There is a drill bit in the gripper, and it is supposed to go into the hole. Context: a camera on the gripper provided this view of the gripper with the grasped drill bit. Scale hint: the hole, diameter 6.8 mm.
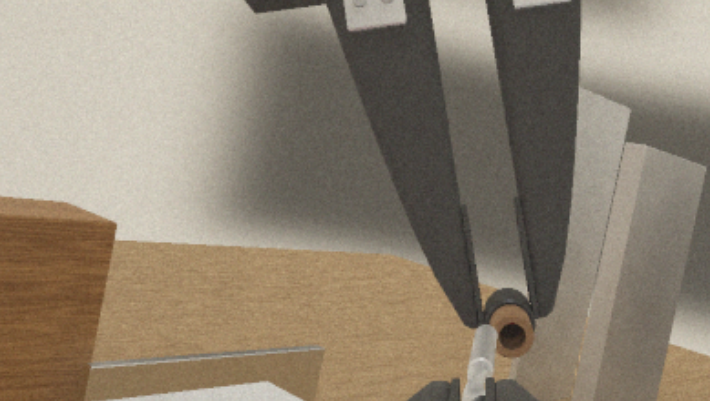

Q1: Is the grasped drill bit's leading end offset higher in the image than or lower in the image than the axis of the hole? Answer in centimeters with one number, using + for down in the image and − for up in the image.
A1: -0.22
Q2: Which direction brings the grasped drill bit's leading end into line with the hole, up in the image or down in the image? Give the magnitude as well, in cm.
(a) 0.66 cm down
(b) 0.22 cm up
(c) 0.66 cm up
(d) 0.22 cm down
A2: d
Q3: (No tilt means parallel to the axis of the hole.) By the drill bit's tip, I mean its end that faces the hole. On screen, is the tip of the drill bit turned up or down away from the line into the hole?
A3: up
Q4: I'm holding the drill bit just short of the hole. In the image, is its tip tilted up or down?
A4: Up
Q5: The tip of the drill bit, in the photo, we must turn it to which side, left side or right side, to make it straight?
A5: left
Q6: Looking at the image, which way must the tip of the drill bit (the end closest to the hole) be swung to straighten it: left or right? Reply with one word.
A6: left
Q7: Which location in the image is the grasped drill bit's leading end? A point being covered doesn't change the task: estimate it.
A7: (486, 334)
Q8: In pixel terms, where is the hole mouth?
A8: (512, 336)
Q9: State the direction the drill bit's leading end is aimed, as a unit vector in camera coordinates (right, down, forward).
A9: [-0.01, -0.13, 0.99]
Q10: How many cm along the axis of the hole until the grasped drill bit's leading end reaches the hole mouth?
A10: Unclear from nearly end-on: probably 0.00 to 1.70 cm. A look from the side would help.
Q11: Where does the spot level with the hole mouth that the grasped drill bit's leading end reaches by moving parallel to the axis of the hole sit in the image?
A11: (486, 328)
